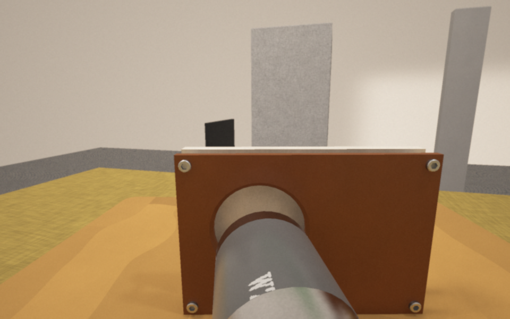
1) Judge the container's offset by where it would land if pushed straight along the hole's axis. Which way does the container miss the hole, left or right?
right

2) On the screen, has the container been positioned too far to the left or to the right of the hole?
It has been positioned too far to the right.

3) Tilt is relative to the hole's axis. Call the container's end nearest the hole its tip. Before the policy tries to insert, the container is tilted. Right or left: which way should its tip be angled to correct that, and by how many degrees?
Right, 6 degrees

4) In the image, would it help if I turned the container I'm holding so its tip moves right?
Yes

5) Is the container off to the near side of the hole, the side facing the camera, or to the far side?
far
